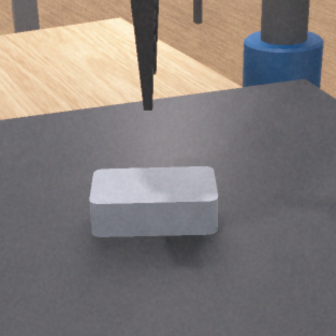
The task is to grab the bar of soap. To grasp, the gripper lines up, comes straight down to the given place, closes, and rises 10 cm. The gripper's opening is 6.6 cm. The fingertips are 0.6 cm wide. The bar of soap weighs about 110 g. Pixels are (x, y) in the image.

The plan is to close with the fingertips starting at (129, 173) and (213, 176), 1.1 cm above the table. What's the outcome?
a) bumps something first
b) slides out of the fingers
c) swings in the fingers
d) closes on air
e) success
d
